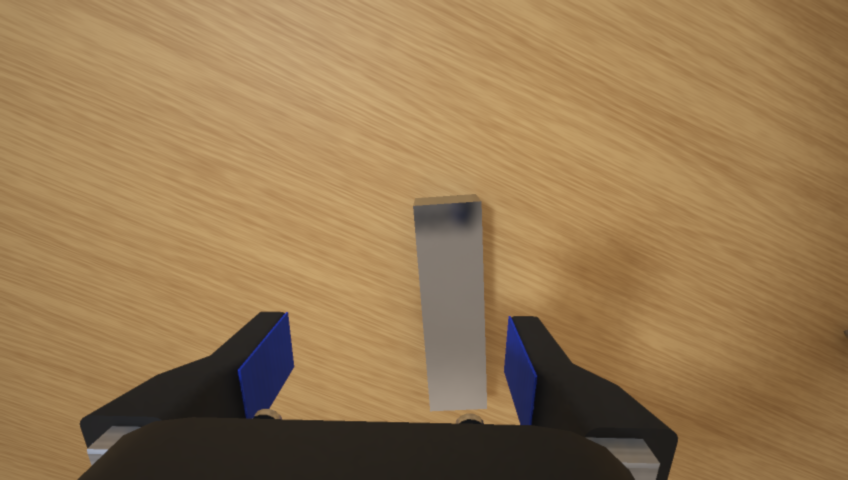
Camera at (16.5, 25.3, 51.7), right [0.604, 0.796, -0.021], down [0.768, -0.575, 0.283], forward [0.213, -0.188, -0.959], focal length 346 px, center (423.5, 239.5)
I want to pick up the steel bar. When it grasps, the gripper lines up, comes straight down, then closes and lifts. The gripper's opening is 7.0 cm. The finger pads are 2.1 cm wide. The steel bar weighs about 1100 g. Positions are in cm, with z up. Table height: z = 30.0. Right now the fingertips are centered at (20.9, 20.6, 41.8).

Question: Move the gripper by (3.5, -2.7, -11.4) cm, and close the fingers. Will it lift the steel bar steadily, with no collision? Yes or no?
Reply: No

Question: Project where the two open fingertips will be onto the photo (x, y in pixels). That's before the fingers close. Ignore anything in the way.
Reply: (362, 302) and (465, 304)

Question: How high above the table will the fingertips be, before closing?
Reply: 0.4 cm
